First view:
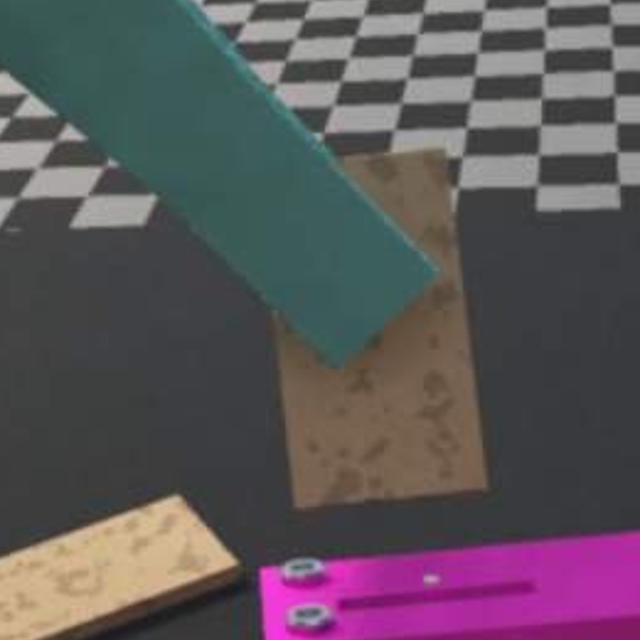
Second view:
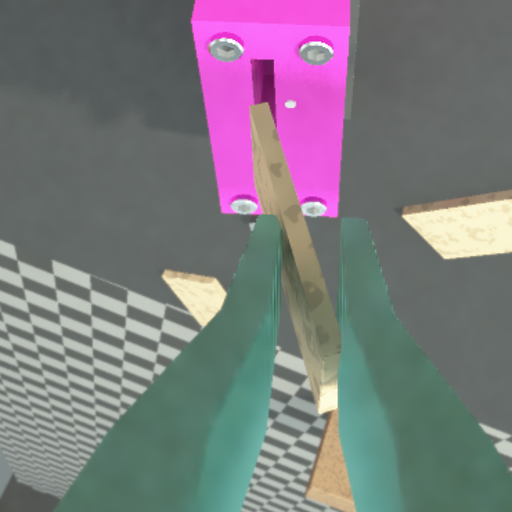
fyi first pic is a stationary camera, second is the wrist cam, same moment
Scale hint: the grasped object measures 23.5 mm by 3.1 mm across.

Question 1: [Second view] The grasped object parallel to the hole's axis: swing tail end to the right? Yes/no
no
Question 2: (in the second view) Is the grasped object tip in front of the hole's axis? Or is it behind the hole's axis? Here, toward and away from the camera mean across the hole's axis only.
in front
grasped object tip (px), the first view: (390, 499)
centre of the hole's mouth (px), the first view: (435, 596)
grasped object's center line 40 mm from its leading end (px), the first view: (352, 180)
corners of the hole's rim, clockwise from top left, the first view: (335, 599), (532, 580), (538, 592), (338, 611)
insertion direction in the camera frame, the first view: [0.12, 0.97, 0.21]
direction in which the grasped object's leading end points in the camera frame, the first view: [0.10, 0.99, -0.11]
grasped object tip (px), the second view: (260, 145)
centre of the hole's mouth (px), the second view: (264, 102)
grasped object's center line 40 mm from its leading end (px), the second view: (325, 366)
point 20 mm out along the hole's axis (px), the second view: (255, 193)
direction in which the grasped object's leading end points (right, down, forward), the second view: [-0.30, -0.74, 0.60]
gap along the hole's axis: 13.0 mm
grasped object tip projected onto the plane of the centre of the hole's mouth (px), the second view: (266, 87)
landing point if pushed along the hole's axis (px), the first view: (399, 598)
